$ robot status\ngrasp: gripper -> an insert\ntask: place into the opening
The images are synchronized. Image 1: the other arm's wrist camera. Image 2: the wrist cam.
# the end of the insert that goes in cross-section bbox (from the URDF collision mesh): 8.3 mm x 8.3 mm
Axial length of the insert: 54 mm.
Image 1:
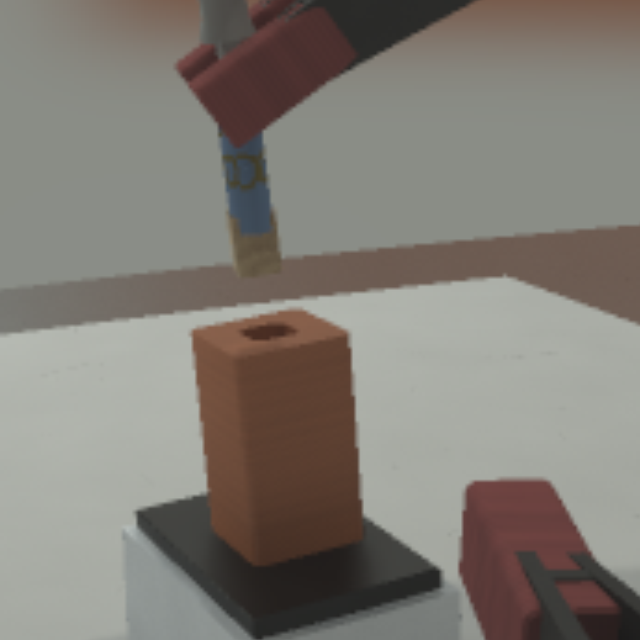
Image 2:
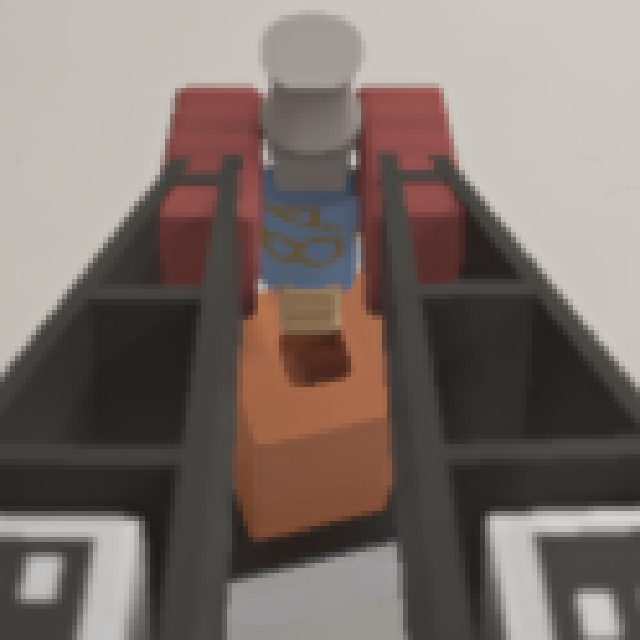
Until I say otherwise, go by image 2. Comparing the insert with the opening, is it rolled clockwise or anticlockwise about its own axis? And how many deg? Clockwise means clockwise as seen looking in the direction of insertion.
15° clockwise
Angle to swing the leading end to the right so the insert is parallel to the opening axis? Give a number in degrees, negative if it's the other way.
-3
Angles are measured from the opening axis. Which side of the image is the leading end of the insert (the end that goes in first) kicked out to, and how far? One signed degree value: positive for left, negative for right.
-3°
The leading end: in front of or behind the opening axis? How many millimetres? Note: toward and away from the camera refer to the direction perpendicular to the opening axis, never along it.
1.0 mm behind
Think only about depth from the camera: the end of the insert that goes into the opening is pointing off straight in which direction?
Toward the camera
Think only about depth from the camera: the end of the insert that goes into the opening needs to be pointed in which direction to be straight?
Away from the camera
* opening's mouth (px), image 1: [268, 331]
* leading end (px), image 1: [257, 270]
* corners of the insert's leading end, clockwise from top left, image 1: [233, 267], [275, 261], [282, 272], [239, 279]
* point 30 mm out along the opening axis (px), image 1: [253, 173]
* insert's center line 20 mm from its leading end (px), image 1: [244, 164]
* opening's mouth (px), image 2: [314, 354]
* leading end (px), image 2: [308, 306]
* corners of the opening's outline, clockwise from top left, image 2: [273, 332], [337, 318], [356, 376], [290, 391]
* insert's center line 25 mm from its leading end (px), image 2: [309, 204]
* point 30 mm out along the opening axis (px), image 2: [327, 249]
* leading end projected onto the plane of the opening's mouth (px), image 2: [304, 347]
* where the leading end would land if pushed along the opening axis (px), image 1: [264, 334]
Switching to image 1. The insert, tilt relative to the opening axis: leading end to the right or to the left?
right
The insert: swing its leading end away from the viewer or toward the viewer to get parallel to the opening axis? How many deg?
3° toward
